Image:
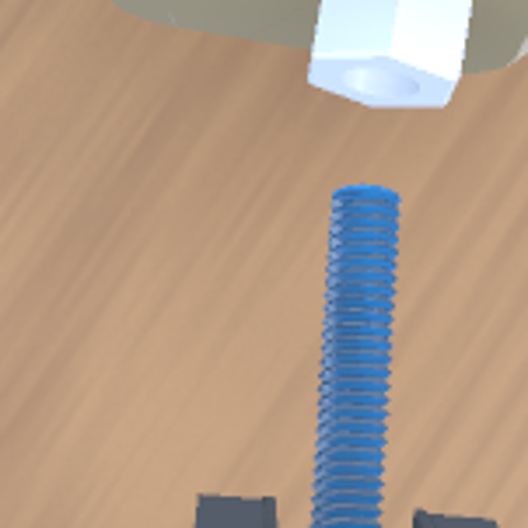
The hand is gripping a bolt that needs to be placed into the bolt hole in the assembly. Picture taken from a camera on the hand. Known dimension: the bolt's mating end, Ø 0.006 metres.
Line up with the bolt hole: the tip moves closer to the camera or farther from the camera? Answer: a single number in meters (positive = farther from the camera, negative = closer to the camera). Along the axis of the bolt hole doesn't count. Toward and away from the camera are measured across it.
0.002
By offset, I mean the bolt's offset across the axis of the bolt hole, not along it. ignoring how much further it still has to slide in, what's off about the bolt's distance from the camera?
it's too close
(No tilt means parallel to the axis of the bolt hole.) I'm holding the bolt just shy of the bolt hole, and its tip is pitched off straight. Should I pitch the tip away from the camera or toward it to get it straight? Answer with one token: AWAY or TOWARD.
TOWARD
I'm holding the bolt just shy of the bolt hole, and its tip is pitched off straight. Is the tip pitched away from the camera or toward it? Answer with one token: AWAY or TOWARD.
AWAY
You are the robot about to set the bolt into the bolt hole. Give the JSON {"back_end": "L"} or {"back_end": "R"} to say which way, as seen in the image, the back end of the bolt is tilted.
{"back_end": "R"}
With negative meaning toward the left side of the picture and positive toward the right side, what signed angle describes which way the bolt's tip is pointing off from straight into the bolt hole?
-6°
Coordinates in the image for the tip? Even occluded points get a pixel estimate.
[366, 195]
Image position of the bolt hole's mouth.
[380, 82]
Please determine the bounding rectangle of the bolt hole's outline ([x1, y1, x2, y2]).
[340, 68, 420, 97]
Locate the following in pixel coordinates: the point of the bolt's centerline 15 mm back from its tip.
[355, 368]
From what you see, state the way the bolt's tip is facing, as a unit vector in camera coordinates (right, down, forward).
[0.09, -0.97, 0.23]
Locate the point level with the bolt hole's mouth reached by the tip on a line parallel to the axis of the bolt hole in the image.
[387, 77]
